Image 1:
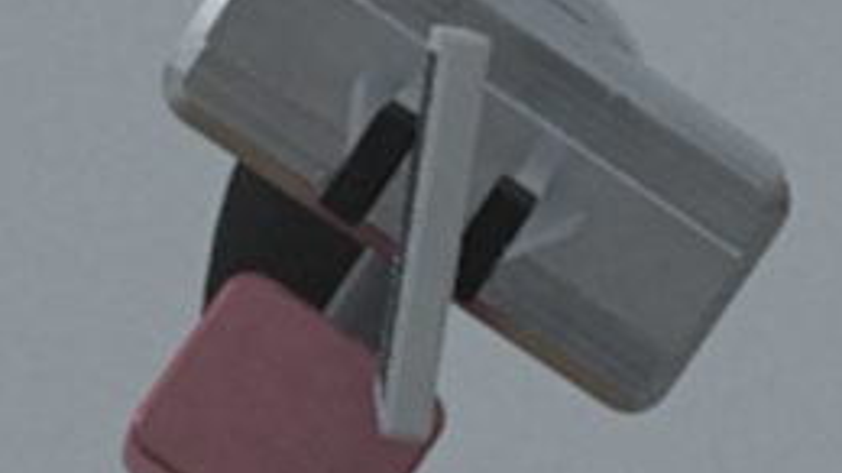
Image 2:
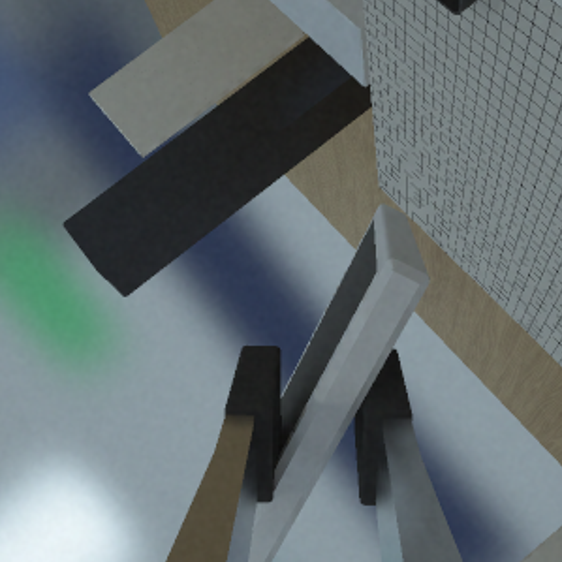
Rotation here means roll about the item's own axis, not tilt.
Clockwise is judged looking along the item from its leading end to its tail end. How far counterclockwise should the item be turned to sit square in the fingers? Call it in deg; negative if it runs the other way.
-25
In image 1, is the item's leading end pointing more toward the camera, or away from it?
toward
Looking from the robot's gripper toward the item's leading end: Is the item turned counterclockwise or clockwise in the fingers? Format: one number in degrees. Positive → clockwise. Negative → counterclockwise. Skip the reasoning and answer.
25
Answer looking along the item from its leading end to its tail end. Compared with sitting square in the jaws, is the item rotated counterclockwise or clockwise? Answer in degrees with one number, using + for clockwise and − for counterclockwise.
-25
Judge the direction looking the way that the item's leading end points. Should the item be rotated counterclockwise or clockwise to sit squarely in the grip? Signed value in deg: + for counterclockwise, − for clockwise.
25
